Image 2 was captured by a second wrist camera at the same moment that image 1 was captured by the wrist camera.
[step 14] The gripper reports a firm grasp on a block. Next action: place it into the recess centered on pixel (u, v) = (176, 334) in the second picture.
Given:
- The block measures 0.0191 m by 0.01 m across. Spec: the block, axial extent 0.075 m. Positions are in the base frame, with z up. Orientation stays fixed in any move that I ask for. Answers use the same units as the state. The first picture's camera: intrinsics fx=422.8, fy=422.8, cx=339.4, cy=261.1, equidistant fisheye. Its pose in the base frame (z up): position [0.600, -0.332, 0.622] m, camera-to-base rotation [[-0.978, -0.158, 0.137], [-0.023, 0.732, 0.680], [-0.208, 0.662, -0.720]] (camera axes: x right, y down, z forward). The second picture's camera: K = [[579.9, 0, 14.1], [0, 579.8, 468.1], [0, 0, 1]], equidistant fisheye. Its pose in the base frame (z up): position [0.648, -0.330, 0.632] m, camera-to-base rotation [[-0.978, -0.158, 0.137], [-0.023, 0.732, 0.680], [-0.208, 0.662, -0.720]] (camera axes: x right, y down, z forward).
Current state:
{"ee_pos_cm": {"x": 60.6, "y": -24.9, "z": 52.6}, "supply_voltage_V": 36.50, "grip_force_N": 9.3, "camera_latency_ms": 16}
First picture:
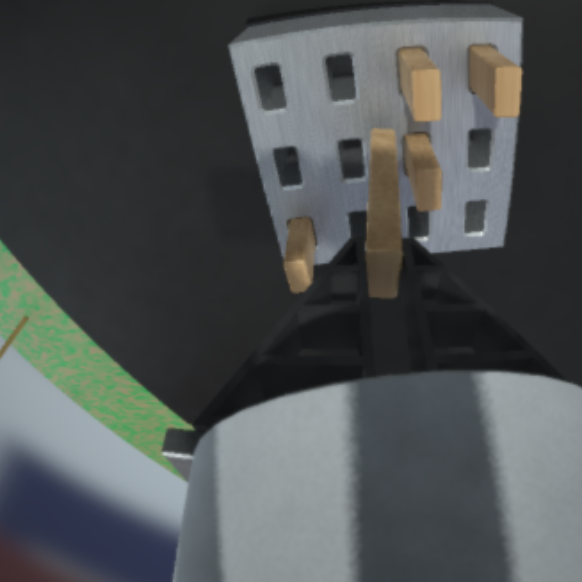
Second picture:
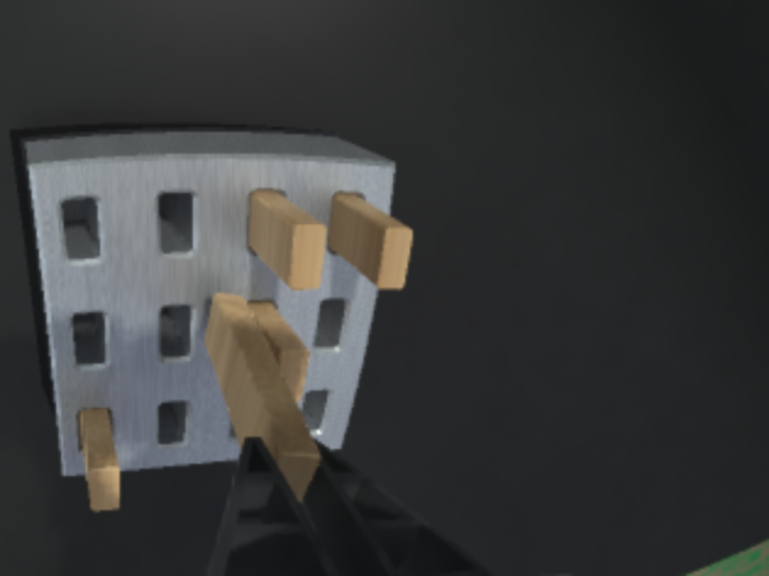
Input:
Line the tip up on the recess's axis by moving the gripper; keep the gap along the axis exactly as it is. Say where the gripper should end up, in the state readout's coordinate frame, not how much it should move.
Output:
{"x": 61.8, "y": -23.8, "z": 52.9}
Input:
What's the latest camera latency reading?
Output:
16 ms
